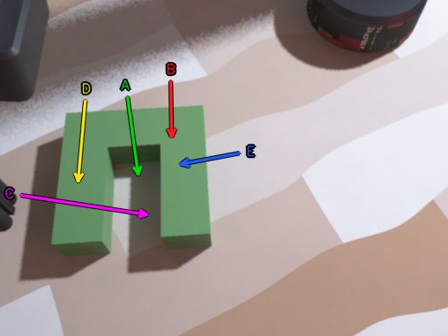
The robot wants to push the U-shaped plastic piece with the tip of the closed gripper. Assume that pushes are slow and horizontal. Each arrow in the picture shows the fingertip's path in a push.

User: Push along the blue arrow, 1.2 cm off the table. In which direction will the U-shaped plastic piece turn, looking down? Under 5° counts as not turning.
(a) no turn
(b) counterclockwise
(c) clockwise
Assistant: a
